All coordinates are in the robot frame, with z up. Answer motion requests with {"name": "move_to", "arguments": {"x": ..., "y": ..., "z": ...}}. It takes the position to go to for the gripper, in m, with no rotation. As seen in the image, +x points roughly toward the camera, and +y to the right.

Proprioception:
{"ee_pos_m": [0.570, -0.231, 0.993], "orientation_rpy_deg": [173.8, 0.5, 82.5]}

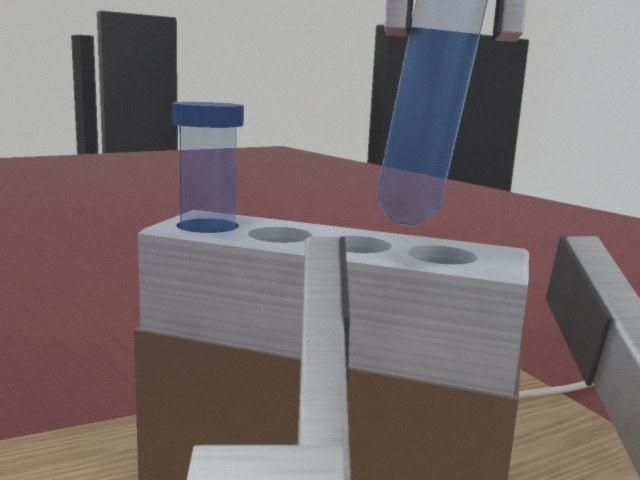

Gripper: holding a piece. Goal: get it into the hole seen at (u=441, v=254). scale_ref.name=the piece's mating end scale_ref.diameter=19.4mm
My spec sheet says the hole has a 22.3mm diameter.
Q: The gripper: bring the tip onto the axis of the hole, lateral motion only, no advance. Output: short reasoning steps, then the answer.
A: Now at [0.570, -0.231, 0.993]
Move by [-0.008, 0.014, 0.000]
x: 0.570 - 0.008 = 0.562
y: -0.231 + 0.014 = -0.217
z: 0.993 + 0.000 = 0.993
So: {"name": "move_to", "arguments": {"x": 0.562, "y": -0.217, "z": 0.993}}
